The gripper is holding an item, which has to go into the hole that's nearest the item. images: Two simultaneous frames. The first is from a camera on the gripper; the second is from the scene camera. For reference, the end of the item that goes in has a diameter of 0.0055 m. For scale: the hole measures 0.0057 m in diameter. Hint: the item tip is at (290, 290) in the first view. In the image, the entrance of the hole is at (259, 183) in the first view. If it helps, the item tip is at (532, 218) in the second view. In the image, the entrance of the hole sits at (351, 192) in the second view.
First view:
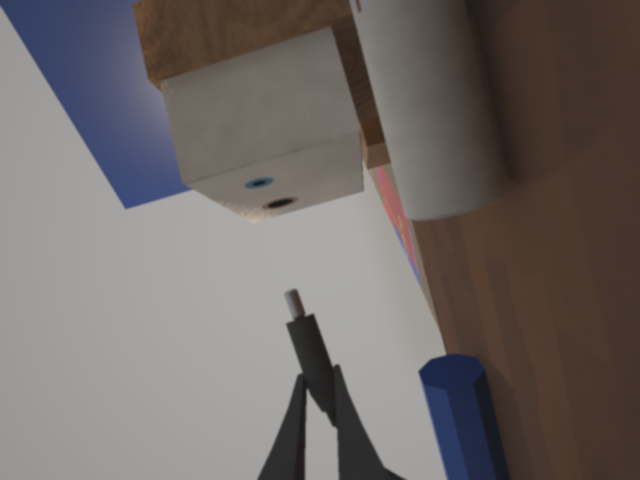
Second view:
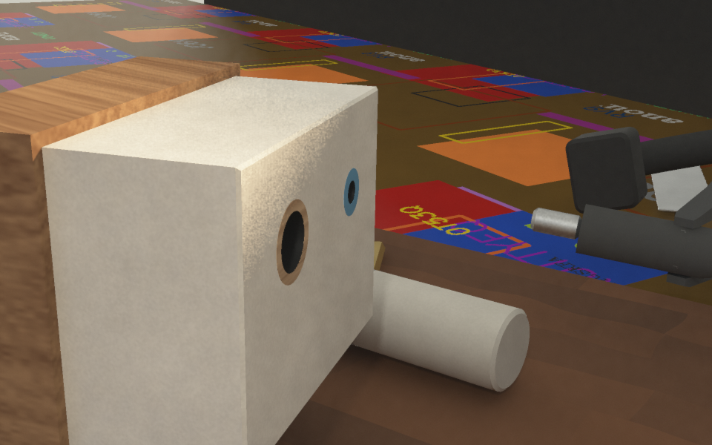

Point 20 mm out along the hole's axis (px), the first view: (271, 231)
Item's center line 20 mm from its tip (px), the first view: (307, 341)
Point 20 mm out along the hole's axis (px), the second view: (432, 200)
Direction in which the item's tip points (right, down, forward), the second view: [-0.95, -0.20, 0.25]
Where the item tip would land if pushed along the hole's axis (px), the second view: (351, 198)
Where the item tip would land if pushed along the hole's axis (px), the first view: (263, 182)

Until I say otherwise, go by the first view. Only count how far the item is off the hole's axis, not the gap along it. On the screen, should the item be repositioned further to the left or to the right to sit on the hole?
It should be repositioned further to the left.

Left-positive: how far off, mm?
-1.6 mm

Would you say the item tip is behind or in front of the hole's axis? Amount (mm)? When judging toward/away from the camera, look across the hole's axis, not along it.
0.3 mm in front

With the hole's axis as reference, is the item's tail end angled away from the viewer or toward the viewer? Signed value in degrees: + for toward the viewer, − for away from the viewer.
1

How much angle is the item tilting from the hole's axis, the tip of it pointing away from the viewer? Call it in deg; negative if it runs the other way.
1

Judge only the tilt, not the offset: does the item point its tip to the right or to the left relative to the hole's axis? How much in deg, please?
5° left

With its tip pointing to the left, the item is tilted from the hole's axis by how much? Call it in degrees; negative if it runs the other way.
5

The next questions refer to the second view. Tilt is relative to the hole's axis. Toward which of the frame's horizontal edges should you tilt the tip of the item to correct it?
Toward the bottom edge

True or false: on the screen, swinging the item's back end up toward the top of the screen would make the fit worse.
False
